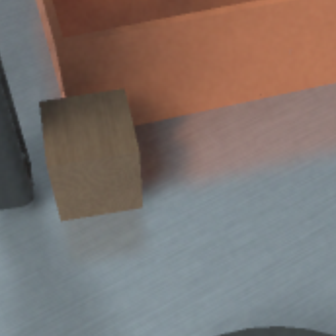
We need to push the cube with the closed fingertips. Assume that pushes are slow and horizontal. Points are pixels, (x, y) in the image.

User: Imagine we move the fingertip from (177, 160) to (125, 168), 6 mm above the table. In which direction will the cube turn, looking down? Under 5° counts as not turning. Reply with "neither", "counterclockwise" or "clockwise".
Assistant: neither
